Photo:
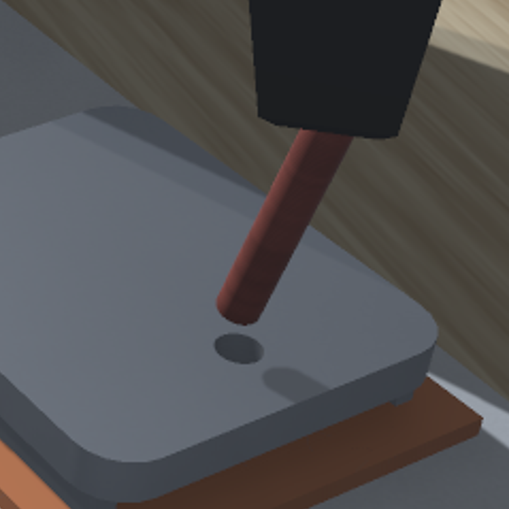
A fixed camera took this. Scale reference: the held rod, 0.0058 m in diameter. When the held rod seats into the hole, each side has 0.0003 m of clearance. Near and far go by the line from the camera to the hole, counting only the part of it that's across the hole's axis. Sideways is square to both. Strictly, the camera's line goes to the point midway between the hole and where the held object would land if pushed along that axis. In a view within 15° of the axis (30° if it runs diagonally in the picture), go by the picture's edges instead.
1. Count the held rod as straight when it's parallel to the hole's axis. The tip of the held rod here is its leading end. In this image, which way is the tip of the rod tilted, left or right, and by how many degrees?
Left, 10 degrees
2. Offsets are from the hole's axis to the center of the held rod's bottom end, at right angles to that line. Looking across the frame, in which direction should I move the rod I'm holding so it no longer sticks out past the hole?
To the right.
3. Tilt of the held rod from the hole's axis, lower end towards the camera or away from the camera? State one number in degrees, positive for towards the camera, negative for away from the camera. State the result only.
-10
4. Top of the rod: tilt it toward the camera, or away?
Away
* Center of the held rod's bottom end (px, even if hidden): x=236, y=311
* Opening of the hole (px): x=239, y=348
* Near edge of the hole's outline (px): x=236, y=363
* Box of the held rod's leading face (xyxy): [219, 297, 253, 324]
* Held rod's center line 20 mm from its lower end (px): x=289, y=206
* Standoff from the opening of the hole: 6.5 mm
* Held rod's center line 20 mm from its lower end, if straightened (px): x=262, y=182
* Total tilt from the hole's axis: 14°
